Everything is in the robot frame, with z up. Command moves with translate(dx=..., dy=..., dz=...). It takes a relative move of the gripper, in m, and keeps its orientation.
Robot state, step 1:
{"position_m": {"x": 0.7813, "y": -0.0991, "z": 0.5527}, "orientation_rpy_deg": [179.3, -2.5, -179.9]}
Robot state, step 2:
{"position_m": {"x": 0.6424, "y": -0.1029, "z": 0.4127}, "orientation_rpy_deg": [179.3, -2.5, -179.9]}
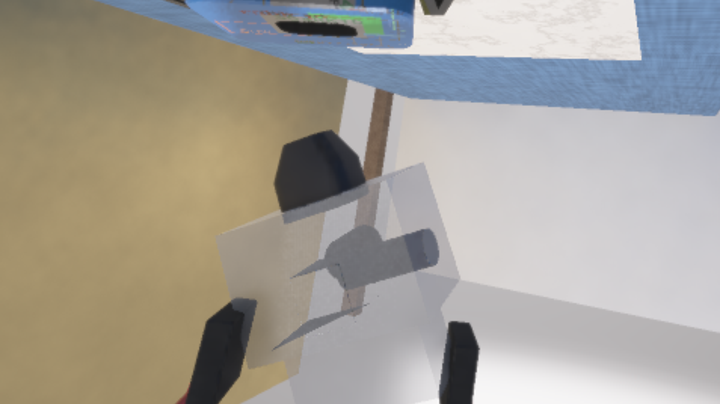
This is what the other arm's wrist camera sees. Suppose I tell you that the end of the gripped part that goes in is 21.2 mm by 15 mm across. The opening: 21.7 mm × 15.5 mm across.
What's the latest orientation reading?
[179.3, -2.5, -179.9]
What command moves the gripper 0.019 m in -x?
translate(dx=-0.0190, dy=0.0000, dz=0.0000)
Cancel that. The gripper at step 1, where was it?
{"x": 0.7813, "y": -0.0991, "z": 0.5527}
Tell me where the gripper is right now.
{"x": 0.6424, "y": -0.1029, "z": 0.4127}
